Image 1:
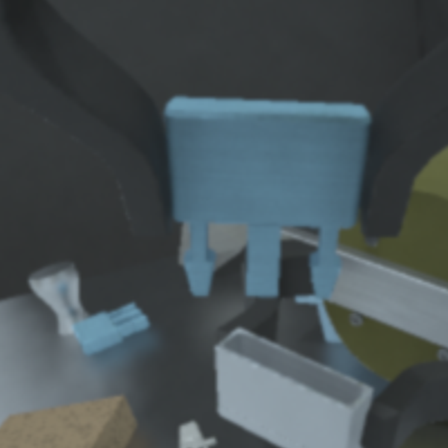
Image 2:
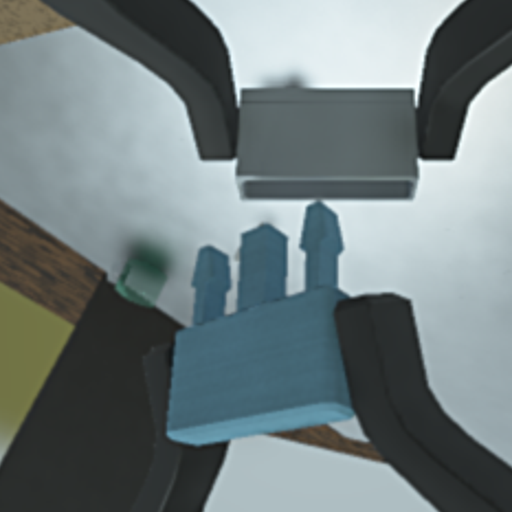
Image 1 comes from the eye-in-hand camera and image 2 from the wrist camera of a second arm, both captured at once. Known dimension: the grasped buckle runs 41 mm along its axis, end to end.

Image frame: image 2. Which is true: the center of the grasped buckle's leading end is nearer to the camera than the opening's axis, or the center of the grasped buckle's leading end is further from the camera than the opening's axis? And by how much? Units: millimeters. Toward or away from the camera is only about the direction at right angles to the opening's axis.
4.8 mm nearer

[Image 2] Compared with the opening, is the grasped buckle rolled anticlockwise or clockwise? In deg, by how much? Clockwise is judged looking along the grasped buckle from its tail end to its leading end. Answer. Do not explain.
35.3 degrees anticlockwise

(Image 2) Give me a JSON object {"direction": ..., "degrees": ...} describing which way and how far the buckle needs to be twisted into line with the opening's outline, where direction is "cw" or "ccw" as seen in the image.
{"direction": "cw", "degrees": 35.3}

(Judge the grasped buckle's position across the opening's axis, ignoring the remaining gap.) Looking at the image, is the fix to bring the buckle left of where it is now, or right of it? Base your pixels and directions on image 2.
The fix is to bring it right.

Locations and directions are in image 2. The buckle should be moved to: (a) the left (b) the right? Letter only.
b

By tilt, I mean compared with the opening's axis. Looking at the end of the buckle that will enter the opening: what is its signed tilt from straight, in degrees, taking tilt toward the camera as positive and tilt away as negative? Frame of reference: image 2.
-2.5°

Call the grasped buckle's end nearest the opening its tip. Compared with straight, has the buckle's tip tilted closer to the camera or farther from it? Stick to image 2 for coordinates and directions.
Farther from the camera.
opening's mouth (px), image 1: (291, 366)
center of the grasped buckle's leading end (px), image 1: (261, 290)
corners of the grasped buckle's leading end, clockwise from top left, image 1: (194, 280), (328, 285), (330, 299), (192, 295)
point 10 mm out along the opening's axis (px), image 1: (293, 333)
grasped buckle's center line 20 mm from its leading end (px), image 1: (264, 211)
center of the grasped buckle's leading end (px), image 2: (264, 233)
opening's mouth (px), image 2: (327, 189)
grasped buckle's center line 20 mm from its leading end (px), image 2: (260, 321)
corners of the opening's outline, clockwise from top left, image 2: (240, 180), (414, 180), (409, 199), (245, 199)
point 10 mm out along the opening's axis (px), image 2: (327, 229)
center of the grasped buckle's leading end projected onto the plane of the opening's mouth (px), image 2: (267, 176)
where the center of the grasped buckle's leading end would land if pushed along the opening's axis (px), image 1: (261, 335)
